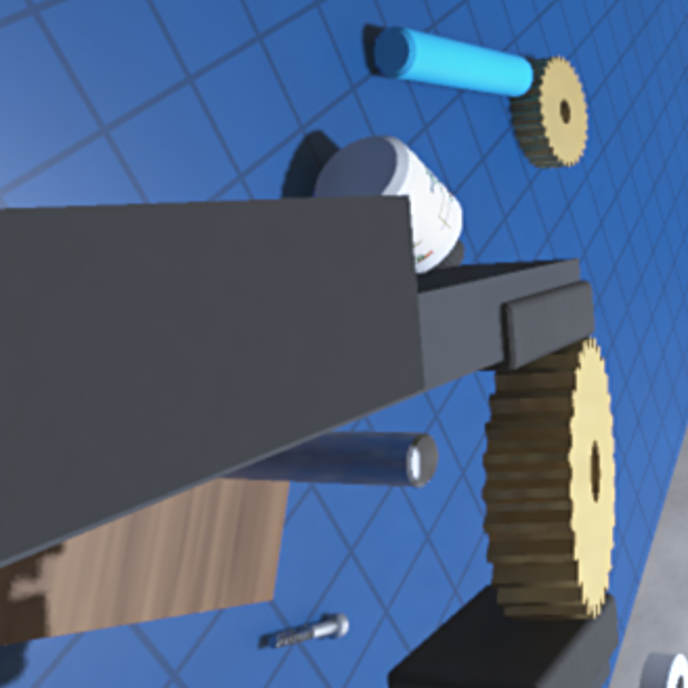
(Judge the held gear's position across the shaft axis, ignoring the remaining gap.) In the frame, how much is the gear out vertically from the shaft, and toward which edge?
2 mm, toward the bottom edge

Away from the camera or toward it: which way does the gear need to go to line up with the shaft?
toward

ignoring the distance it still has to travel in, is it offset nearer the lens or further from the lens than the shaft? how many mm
further from the lens, 1 mm

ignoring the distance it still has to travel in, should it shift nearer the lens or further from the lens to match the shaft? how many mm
nearer the lens, 1 mm

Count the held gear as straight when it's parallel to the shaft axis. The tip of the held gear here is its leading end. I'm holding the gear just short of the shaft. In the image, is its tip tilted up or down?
Down

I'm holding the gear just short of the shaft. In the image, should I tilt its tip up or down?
Up

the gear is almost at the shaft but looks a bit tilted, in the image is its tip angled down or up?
its tip is angled down.

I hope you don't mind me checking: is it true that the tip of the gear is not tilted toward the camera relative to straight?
No

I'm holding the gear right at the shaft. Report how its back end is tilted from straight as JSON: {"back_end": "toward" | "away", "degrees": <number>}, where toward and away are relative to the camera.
{"back_end": "away", "degrees": 14}

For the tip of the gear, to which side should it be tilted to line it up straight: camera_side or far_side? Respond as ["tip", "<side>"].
["tip", "far_side"]
